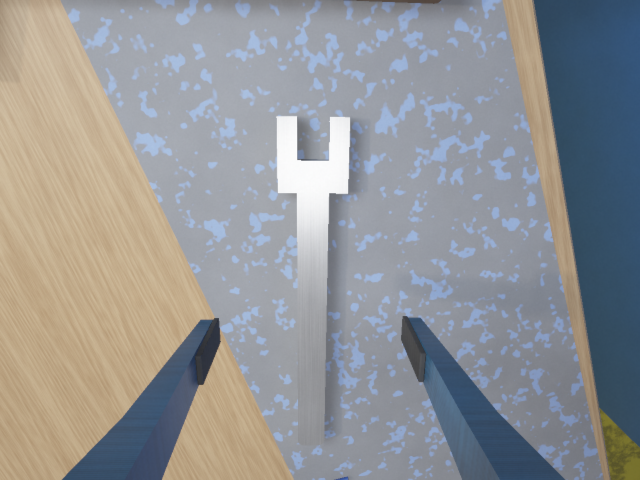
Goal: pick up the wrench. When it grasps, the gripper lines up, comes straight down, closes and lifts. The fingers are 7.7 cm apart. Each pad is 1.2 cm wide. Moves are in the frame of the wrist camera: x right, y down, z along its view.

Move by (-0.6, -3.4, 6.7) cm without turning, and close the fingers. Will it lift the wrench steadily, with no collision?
Yes

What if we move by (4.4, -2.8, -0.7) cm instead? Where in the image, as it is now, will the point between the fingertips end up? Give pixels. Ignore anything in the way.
(420, 263)

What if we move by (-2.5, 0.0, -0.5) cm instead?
(249, 331)

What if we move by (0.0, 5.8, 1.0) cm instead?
(311, 453)
